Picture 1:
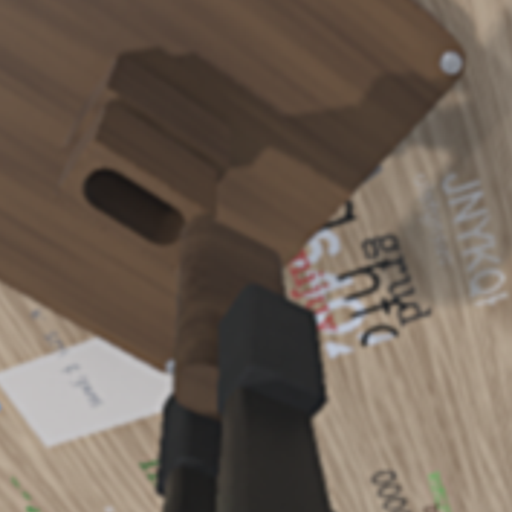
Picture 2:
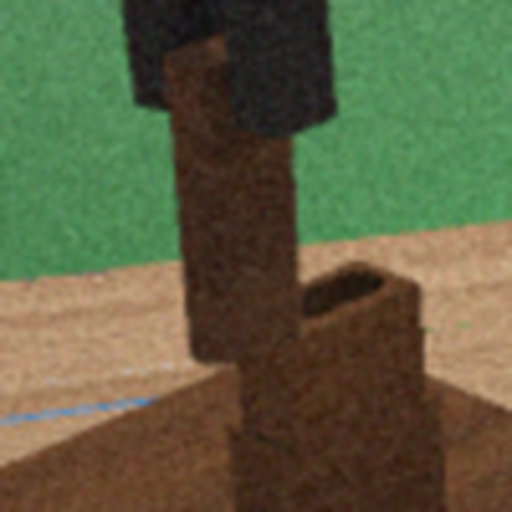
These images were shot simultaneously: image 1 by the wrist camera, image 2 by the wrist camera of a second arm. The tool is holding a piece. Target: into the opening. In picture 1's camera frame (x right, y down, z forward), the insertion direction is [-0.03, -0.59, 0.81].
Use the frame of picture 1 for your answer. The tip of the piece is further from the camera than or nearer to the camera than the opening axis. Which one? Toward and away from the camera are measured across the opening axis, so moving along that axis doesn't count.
Further

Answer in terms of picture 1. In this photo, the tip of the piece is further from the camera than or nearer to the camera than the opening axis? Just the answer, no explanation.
Further

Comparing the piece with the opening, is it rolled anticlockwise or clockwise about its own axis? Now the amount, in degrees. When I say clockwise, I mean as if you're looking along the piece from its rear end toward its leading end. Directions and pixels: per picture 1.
Anticlockwise, 7 deg

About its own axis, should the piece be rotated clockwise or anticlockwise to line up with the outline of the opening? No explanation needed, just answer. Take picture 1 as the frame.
Clockwise

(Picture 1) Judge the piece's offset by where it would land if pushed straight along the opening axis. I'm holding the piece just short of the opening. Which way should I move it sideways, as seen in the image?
Left.

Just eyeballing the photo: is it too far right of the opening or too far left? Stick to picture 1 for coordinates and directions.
It's too far right.
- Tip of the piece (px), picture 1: [231, 250]
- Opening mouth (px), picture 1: [134, 207]
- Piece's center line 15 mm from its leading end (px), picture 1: [233, 289]
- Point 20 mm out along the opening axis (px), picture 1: [124, 259]
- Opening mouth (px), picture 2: [327, 295]
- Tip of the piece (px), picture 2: [246, 337]
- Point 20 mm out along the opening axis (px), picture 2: [320, 185]
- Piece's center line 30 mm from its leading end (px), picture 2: [235, 163]
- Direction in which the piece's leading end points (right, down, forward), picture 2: [-0.03, 0.84, 0.54]
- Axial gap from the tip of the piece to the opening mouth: 1.3 mm
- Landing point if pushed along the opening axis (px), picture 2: [247, 344]
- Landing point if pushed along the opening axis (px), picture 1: [231, 247]

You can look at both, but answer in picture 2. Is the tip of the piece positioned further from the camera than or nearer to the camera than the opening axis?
Nearer

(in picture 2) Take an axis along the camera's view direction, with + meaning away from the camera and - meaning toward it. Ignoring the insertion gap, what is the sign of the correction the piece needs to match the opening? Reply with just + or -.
+
